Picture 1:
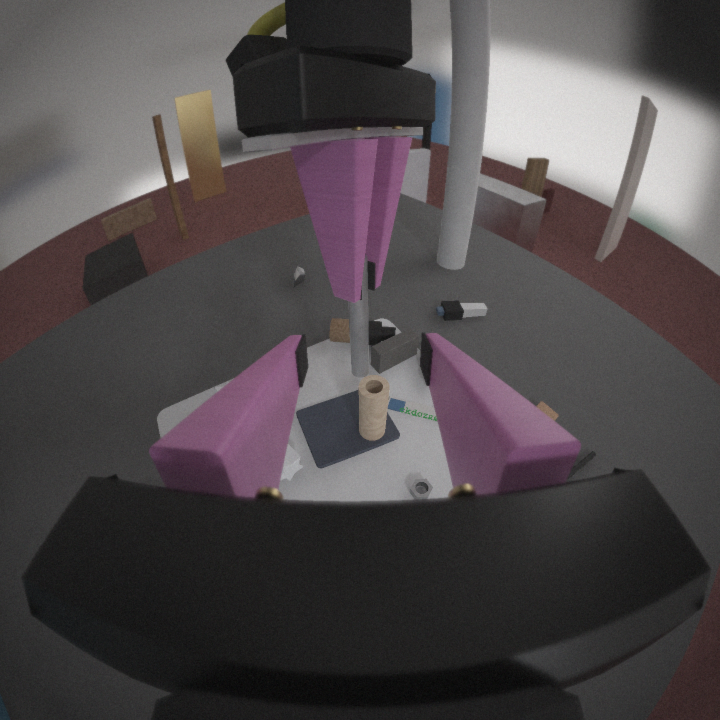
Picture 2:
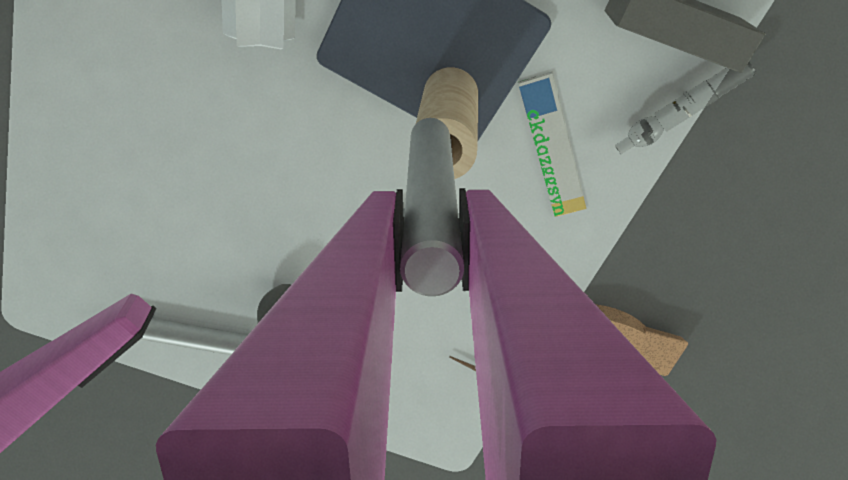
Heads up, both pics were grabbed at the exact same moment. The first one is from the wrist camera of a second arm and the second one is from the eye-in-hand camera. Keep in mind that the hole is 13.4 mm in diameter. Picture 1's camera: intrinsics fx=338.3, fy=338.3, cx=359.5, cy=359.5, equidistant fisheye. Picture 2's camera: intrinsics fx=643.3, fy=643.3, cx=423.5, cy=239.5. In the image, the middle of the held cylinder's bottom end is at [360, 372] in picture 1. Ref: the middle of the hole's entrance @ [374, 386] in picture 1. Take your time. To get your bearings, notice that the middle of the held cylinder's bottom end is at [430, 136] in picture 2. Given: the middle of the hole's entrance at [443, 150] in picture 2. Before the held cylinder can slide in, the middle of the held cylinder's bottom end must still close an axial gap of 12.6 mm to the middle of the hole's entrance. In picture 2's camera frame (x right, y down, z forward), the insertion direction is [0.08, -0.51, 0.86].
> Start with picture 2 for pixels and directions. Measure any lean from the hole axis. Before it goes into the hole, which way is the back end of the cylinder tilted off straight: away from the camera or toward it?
The back end is tilted 5° toward the camera.
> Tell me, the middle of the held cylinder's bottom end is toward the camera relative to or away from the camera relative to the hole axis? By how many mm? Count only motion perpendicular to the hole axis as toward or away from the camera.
Toward, 10 mm
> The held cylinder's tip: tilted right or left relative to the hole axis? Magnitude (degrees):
Left, 3 degrees
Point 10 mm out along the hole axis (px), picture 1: [374, 378]
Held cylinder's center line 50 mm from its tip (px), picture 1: [358, 314]
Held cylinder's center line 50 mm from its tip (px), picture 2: [431, 193]
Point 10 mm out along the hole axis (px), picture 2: [442, 162]
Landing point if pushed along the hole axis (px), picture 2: [432, 122]
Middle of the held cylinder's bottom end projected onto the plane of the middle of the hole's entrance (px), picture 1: [360, 383]
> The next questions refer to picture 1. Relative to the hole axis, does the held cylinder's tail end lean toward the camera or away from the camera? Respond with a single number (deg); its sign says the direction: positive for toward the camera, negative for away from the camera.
-6
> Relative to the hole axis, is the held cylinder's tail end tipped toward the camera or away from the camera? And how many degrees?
Away, 6 degrees
